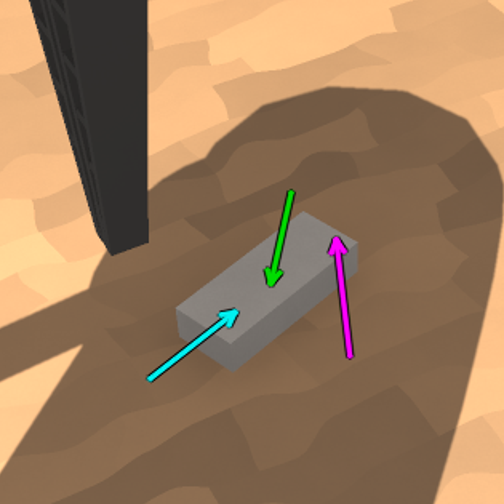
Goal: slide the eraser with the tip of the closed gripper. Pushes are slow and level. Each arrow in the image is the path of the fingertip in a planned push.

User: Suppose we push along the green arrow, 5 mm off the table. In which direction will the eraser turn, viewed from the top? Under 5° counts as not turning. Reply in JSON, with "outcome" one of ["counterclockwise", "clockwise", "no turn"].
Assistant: {"outcome": "clockwise"}
